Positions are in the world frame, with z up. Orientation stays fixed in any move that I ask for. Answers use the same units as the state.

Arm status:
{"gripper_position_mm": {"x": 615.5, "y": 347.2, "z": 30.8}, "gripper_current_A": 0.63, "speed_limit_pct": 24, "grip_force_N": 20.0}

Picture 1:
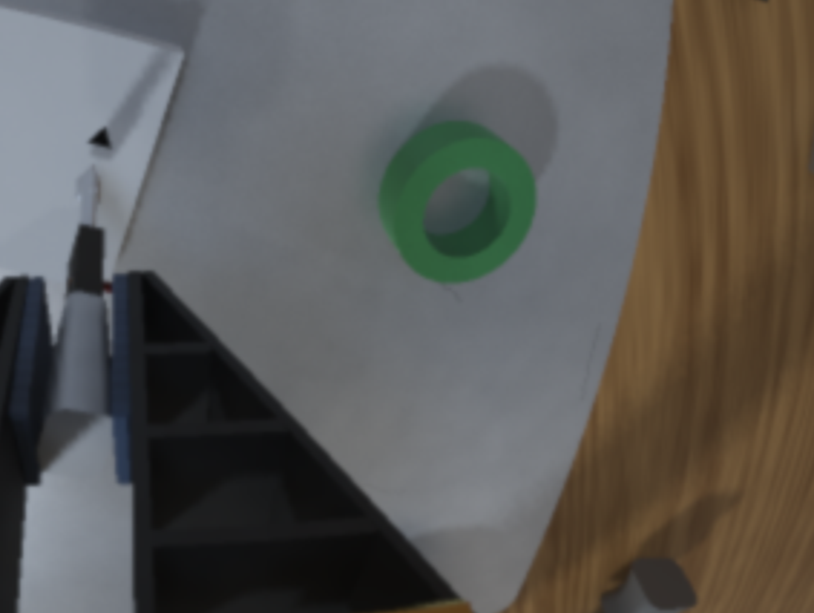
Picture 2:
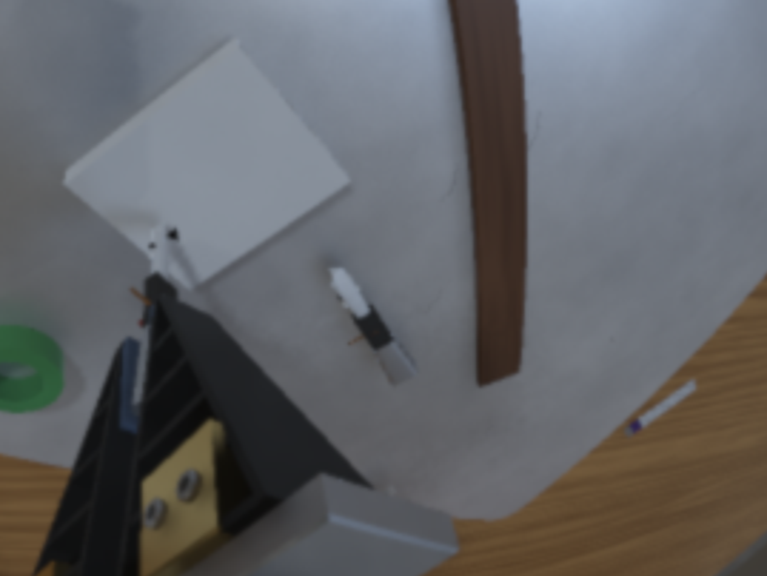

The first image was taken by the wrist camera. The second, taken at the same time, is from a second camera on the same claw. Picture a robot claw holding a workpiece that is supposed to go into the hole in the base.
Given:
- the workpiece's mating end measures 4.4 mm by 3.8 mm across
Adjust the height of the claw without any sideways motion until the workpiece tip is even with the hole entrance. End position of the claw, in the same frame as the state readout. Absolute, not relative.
{"x": 615.5, "y": 347.2, "z": 28.2}
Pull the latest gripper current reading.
0.63 A
